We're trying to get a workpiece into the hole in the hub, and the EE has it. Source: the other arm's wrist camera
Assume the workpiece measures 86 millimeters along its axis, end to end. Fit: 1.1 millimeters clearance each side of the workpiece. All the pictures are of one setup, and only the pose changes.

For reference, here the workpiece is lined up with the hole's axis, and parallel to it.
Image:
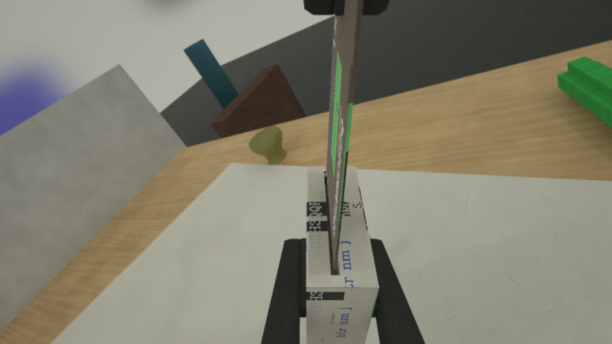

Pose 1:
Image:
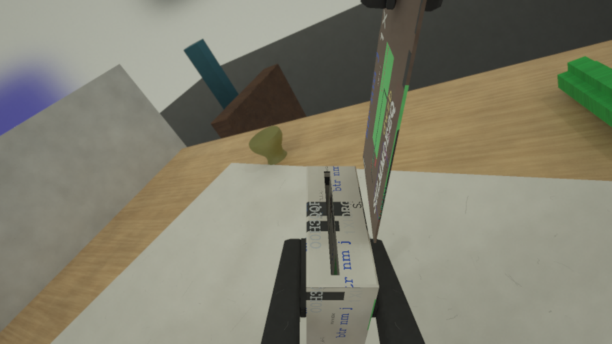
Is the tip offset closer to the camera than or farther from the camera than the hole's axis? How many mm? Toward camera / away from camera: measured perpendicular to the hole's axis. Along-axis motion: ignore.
15.3 mm farther
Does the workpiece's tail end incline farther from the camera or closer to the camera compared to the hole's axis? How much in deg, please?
0.0°

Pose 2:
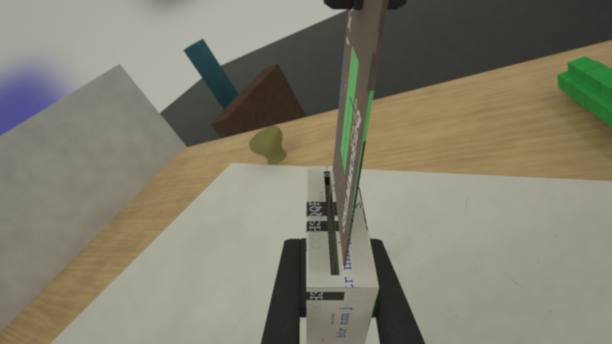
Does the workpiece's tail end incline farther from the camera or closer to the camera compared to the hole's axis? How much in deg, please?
2.4° farther

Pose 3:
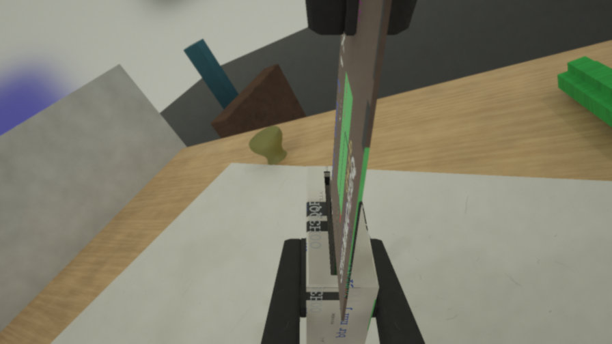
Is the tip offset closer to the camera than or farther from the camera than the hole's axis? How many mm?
17.7 mm closer
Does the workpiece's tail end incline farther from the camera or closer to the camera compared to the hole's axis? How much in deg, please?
0.0°

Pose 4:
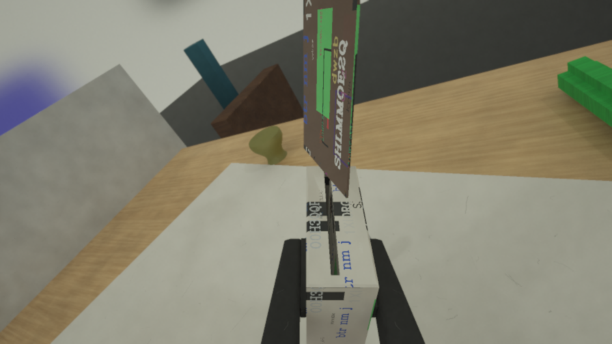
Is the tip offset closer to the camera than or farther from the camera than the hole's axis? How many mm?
17.7 mm farther
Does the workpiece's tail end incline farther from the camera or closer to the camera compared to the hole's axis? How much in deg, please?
14.6° farther

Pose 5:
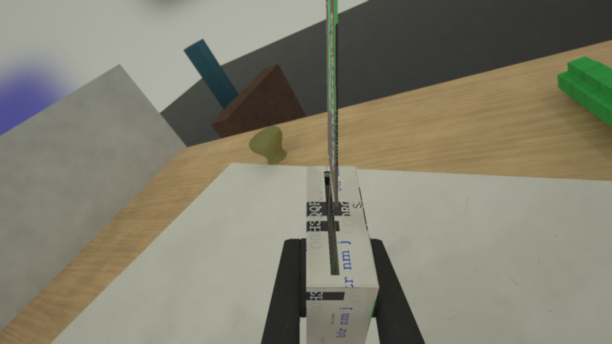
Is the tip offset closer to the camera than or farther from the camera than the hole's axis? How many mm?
0.6 mm farther
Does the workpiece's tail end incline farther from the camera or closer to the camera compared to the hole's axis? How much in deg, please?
19.8° farther

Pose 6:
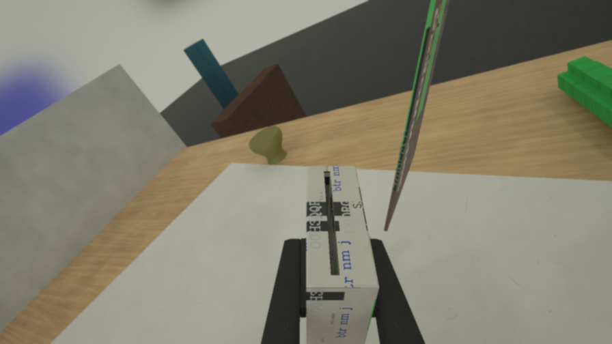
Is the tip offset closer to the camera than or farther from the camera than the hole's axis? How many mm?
6.3 mm closer
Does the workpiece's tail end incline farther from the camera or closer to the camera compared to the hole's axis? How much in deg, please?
11.7° farther

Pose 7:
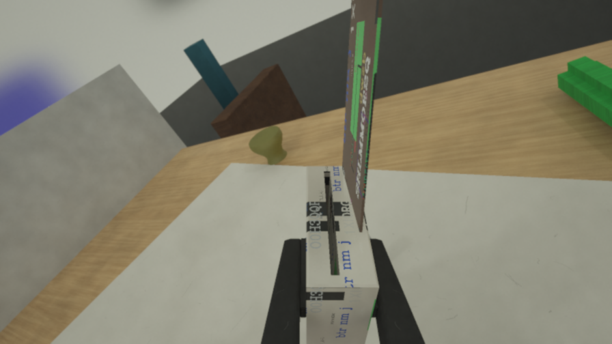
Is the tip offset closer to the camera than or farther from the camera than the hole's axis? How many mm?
3.4 mm farther
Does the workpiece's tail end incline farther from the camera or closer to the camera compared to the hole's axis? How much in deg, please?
16.0° farther
